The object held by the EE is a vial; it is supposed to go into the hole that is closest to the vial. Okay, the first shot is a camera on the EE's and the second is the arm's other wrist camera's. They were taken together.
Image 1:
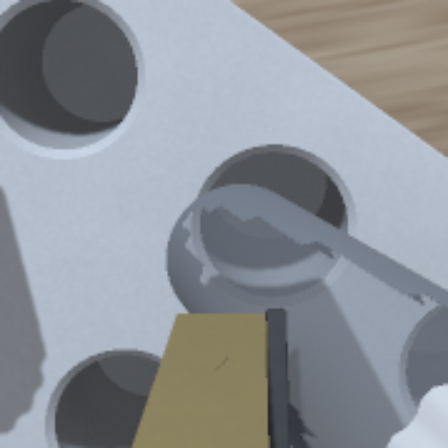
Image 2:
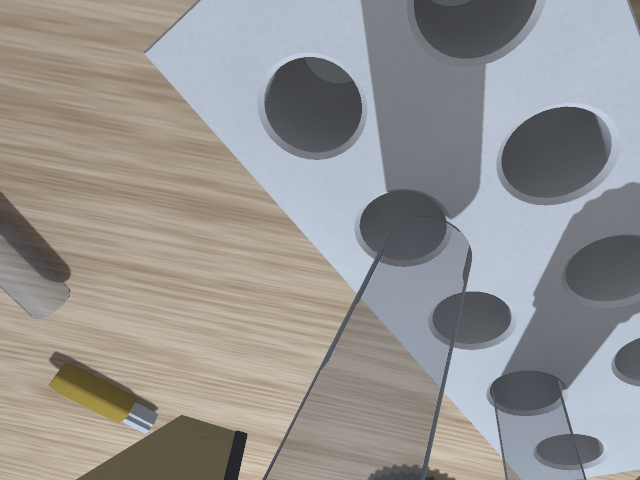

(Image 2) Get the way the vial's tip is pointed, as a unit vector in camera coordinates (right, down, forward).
[0.37, -0.52, 0.77]

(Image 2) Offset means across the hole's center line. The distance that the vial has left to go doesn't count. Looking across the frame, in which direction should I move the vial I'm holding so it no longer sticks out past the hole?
To the left.

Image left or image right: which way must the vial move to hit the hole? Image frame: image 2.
Image left

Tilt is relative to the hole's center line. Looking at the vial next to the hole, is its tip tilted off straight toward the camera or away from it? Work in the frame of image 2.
Its tip is tilted off away from the camera.

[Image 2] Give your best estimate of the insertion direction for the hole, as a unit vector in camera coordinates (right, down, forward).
[0.15, -0.61, 0.78]

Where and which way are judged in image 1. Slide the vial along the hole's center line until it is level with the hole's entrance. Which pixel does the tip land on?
(237, 243)

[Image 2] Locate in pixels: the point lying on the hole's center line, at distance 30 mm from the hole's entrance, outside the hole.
(399, 334)

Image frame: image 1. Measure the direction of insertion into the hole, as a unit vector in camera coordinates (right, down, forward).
[0.00, -0.14, 0.99]

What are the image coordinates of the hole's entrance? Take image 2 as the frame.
(402, 230)

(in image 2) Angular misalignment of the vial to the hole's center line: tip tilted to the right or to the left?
right

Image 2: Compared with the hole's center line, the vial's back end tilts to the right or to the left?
left

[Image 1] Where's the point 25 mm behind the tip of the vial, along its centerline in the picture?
(292, 303)

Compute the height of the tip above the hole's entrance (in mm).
7.4

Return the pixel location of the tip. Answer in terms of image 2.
(427, 251)

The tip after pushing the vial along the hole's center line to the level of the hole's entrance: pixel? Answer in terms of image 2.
(426, 230)

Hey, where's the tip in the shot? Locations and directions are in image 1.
(236, 254)

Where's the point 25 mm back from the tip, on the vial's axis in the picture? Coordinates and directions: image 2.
(398, 332)

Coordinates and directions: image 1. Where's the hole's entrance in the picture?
(274, 226)
